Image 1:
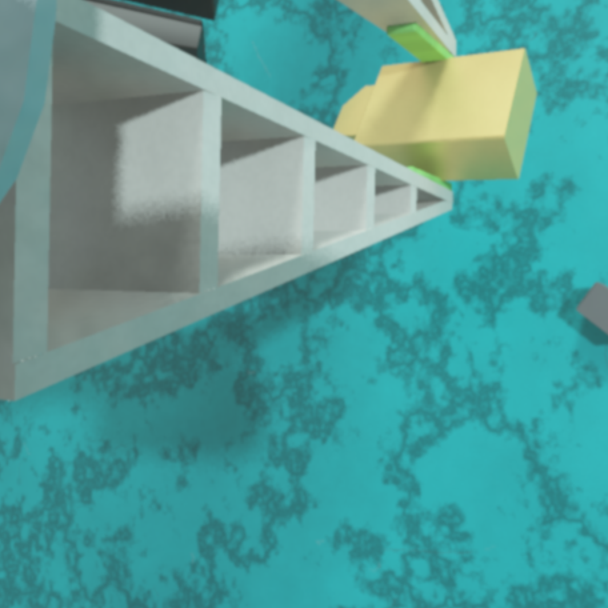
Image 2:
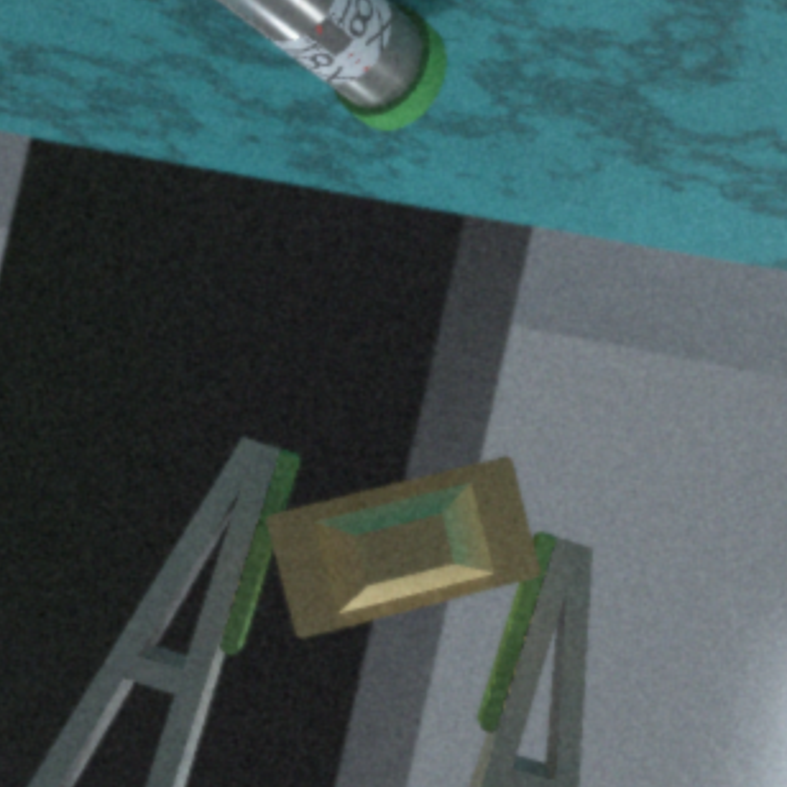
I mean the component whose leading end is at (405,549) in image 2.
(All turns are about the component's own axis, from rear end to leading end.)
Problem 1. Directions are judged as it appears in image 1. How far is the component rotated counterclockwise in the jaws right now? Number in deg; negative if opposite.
-31.6
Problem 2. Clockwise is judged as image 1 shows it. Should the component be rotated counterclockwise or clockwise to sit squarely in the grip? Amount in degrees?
counterclockwise, 31.6 degrees
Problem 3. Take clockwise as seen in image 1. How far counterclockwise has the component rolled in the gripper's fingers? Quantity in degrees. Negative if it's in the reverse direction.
-31.6
